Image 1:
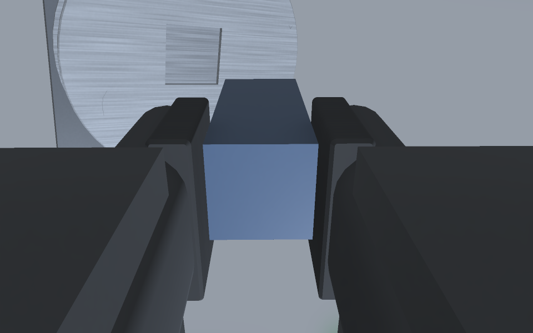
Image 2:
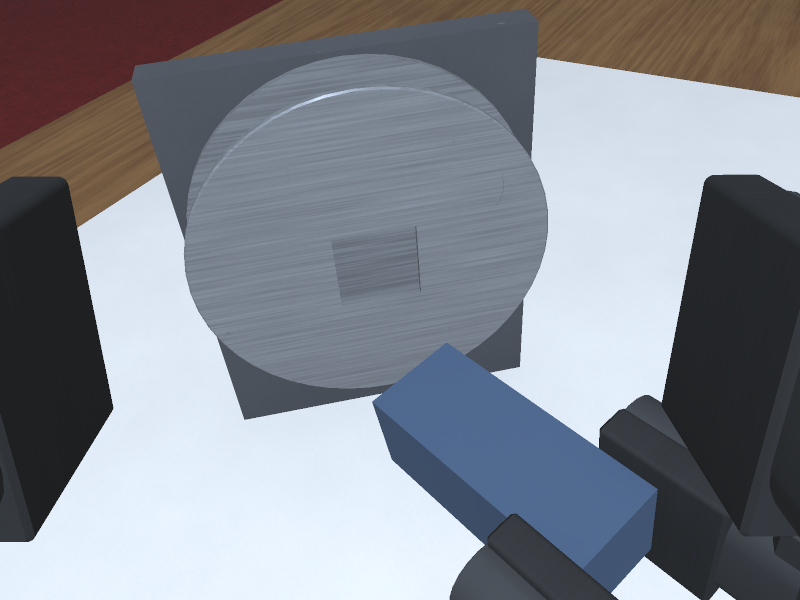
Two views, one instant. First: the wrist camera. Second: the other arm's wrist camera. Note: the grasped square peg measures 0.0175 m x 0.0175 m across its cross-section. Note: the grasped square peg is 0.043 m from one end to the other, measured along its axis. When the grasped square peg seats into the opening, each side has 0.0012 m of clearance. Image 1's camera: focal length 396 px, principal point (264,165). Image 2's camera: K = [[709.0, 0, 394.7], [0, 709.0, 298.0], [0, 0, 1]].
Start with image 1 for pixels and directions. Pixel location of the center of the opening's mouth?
(193,56)
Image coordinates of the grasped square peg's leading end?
(260,112)
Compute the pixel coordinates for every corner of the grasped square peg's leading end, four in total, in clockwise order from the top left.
(225,79), (295,78), (293,143), (228,144)
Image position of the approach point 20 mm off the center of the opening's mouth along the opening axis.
(217,67)
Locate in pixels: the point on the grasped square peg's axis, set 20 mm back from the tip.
(260,141)
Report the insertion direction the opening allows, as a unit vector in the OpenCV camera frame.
[-0.50, -0.39, 0.77]
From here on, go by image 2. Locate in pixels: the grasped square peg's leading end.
(418,402)
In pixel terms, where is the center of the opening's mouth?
(378,267)
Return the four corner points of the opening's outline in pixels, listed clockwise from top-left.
(331,241), (416,226), (421,292), (342,306)
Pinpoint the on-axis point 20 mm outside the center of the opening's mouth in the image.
(393,322)
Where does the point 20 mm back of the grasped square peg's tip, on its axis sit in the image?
(498,466)
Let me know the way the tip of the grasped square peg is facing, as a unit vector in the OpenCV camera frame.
[-0.64, -0.44, 0.64]
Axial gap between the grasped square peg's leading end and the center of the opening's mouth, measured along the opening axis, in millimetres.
48 mm
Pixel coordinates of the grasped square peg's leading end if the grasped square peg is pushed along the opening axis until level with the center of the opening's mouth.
(375,248)
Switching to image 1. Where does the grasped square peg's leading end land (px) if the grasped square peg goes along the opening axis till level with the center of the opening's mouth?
(193,72)
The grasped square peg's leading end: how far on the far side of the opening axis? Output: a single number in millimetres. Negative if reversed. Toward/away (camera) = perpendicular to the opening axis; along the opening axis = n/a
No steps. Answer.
3
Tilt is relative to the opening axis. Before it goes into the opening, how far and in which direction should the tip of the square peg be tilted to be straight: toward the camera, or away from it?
26° toward the camera
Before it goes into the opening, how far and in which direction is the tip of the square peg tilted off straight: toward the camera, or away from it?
26° away from the camera
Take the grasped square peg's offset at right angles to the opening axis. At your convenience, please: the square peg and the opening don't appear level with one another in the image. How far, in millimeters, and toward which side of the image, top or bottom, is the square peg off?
Toward the bottom, 5 mm
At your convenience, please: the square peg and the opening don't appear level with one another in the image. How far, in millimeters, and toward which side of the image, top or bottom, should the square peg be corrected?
Toward the top, 5 mm
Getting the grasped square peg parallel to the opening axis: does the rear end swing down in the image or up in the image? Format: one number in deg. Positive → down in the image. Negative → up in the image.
-14
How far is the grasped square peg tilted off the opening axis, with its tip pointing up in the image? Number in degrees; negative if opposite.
14
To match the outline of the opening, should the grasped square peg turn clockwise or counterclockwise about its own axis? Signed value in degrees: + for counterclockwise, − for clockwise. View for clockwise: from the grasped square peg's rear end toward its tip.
-7
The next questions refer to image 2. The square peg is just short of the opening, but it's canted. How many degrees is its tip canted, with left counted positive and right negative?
+29°
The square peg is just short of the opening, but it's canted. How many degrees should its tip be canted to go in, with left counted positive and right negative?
-29°
